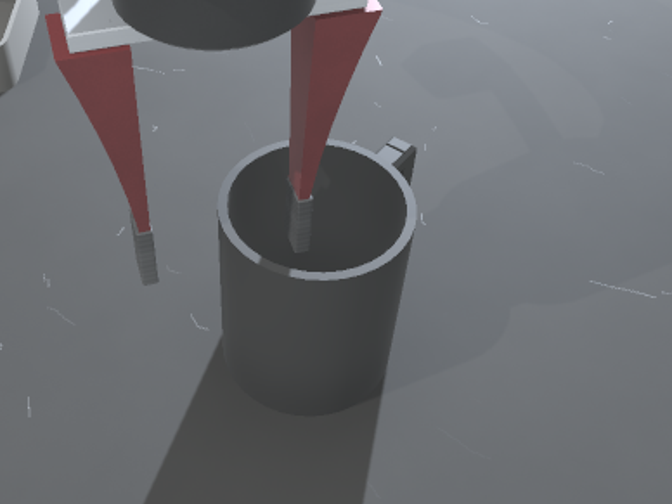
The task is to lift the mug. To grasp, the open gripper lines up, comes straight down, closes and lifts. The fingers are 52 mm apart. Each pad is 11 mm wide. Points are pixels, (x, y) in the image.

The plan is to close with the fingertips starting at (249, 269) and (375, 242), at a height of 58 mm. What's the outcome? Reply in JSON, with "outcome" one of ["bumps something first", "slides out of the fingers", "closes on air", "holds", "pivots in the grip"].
{"outcome": "bumps something first"}
